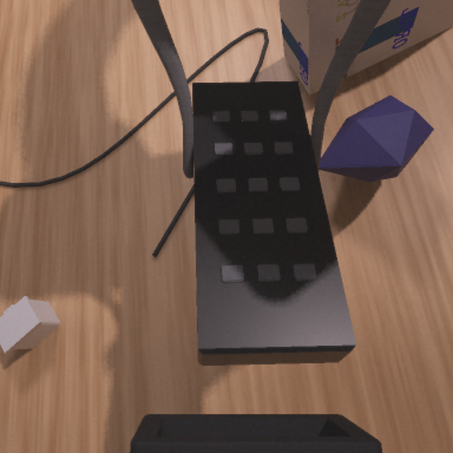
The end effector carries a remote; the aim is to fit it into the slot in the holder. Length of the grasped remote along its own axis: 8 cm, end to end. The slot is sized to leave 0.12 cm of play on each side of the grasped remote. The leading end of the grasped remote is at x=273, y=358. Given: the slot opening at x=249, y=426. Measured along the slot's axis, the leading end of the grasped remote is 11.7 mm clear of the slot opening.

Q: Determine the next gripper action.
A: Tilt the remote's back end 3 degrees right and 15 degrees towards the camera, pivoting on its tip. Move the remote 5.9 mm left and 7.0 mm towards the camera. Then slide it straight in.
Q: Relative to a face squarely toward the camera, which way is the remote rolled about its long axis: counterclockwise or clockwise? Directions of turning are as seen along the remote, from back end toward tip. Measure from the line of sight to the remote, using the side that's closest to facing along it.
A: Counterclockwise
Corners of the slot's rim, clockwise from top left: x=161, y=417, x=327, y=417, x=351, y=436, x=155, y=436
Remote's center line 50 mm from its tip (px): x=252, y=171
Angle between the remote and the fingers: 62 degrees
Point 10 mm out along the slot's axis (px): x=246, y=370
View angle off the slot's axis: 79 degrees
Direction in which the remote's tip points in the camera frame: [0.02, 0.79, -0.62]
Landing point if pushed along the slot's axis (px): x=277, y=419
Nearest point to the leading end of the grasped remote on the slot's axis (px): x=246, y=361
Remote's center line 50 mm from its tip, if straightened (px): x=261, y=149
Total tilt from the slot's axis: 16 degrees
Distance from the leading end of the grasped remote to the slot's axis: 9.1 mm
